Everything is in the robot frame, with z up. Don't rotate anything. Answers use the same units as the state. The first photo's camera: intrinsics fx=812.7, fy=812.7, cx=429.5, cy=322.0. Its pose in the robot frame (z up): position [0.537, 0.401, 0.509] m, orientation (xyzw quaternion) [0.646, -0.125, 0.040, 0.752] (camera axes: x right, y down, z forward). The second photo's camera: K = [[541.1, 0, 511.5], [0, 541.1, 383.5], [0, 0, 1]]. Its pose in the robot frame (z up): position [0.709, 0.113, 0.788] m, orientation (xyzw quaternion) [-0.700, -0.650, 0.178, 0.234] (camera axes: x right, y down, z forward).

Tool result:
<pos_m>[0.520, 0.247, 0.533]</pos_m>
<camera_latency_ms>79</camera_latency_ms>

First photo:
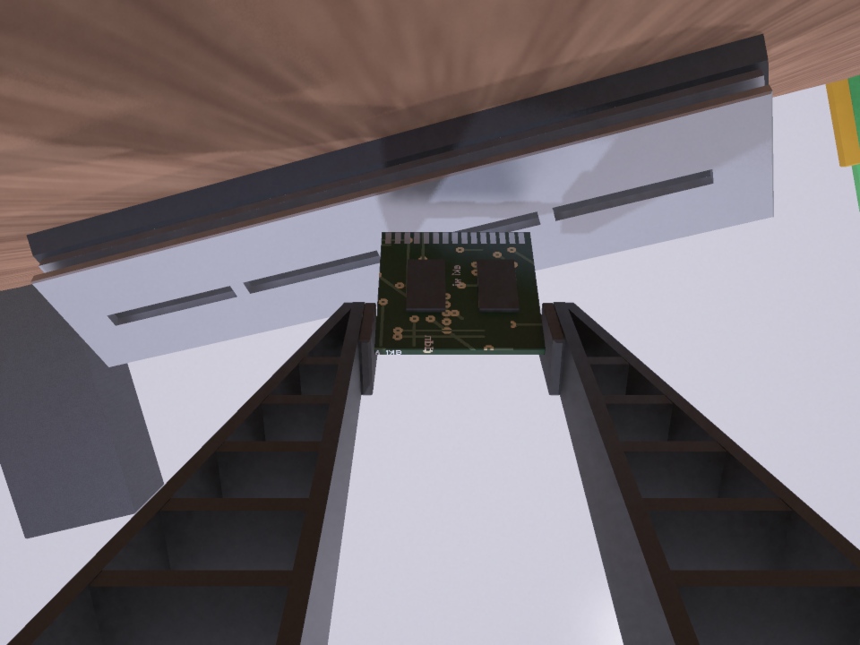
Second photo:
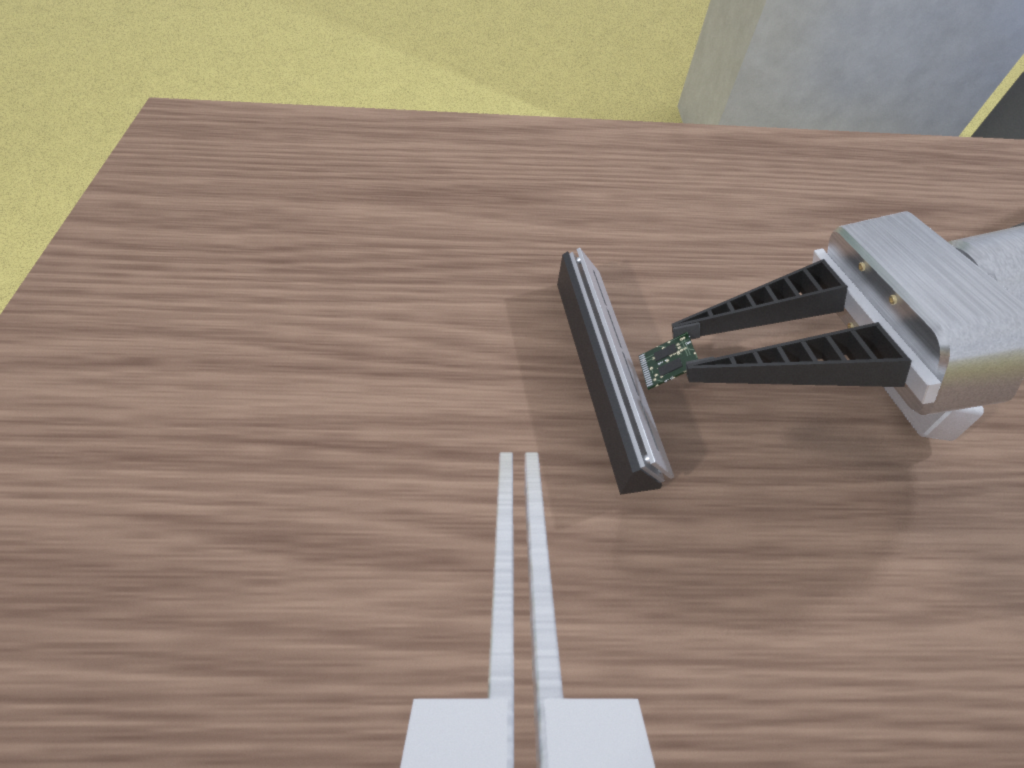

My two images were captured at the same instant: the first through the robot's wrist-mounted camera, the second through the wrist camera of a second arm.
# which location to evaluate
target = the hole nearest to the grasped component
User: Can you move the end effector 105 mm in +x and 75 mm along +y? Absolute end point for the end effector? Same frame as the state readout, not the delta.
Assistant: [0.625, 0.322, 0.533]
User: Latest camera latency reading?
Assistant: 79 ms
